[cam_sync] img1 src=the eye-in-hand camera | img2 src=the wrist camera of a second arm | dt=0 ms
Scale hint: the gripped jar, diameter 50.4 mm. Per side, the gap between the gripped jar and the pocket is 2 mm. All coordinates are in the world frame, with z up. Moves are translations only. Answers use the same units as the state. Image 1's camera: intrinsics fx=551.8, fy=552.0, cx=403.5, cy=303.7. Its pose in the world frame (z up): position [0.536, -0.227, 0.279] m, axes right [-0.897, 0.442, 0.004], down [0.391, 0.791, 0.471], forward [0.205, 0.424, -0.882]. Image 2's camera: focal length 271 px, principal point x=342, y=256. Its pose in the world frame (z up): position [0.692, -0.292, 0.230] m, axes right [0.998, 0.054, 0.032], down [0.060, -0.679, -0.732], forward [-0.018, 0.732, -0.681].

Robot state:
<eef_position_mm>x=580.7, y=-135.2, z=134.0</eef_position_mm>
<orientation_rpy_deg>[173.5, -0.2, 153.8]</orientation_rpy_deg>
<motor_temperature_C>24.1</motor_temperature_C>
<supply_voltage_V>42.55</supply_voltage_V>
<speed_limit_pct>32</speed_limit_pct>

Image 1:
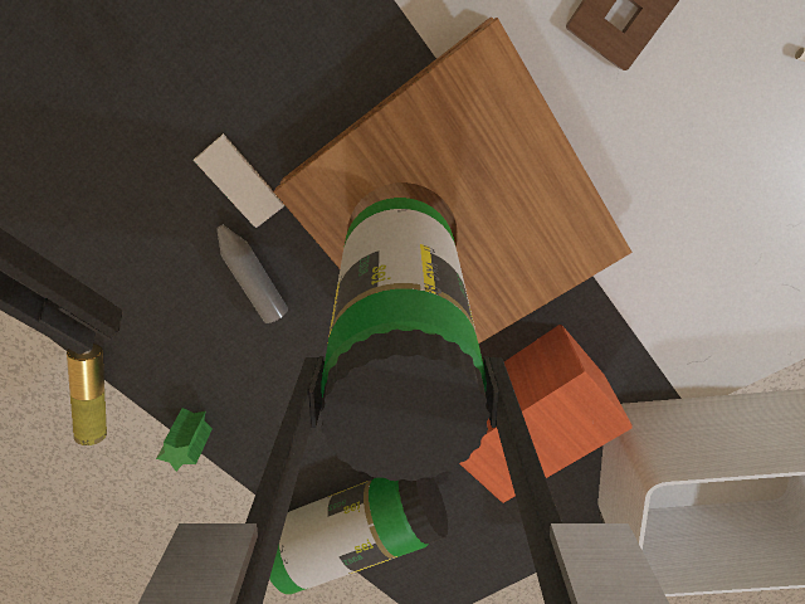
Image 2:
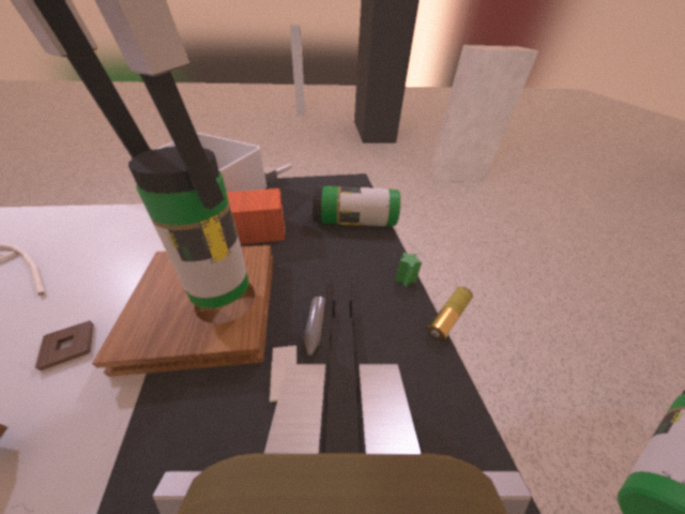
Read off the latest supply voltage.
42.55 V
